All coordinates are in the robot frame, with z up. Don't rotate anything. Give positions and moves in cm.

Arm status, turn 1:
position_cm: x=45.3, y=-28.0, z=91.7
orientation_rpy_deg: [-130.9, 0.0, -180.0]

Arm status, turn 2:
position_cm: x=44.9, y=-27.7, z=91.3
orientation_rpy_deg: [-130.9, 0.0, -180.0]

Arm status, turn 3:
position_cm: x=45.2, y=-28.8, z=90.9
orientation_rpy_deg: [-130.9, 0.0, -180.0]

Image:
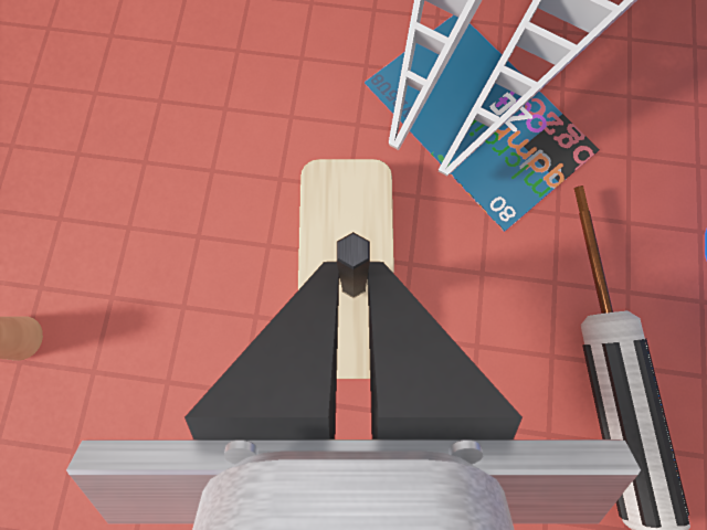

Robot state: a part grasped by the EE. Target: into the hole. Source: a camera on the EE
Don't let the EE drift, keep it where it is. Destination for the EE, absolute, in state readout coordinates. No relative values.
x=45.2, y=-28.8, z=90.9
